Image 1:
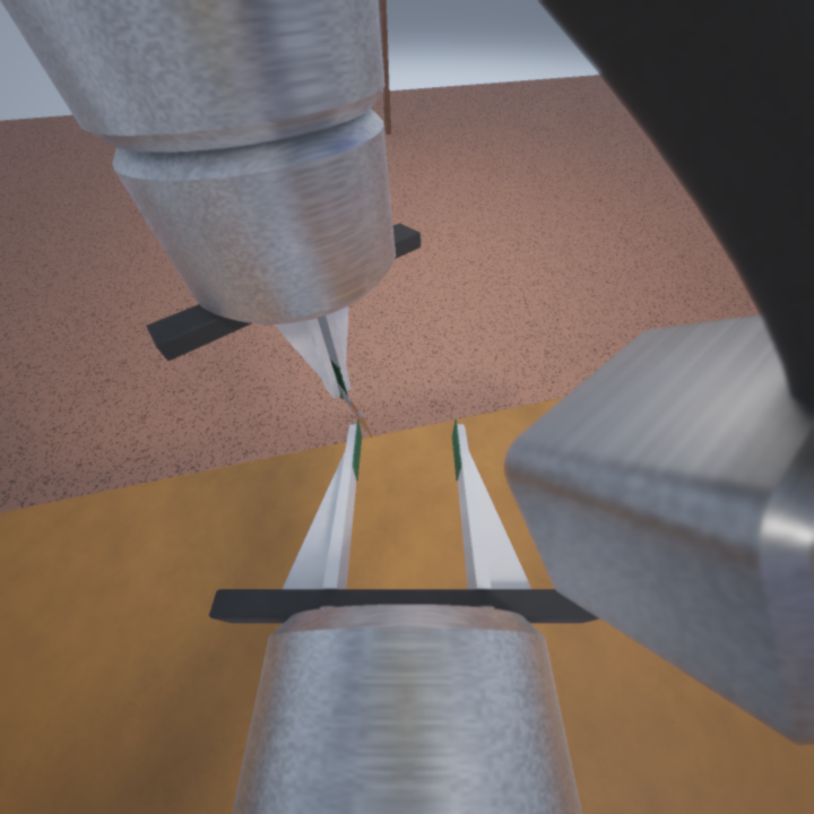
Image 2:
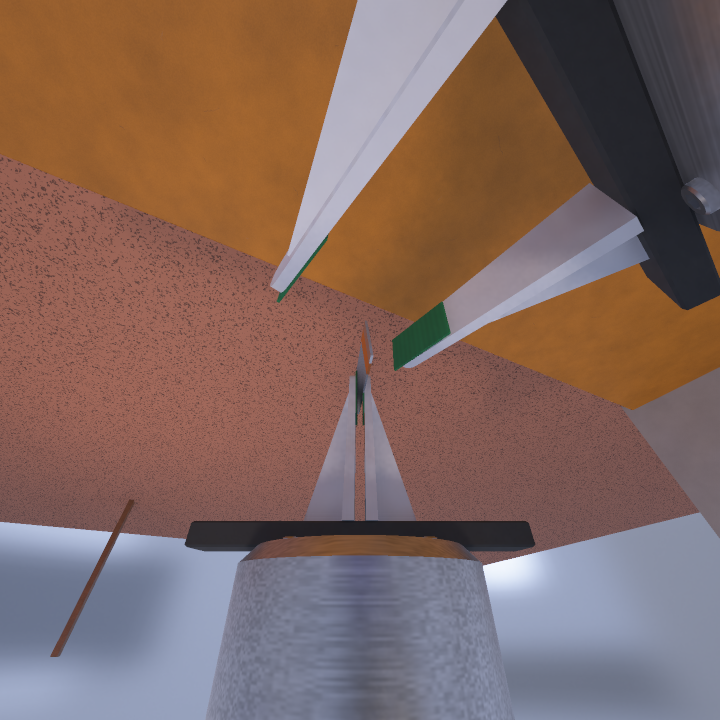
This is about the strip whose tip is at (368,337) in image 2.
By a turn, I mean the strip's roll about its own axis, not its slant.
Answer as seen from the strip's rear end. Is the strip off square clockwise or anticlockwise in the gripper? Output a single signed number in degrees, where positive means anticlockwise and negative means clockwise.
-7
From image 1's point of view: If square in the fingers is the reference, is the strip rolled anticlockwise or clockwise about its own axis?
Anticlockwise
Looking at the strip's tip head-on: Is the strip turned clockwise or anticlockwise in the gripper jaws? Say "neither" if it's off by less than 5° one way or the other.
Anticlockwise
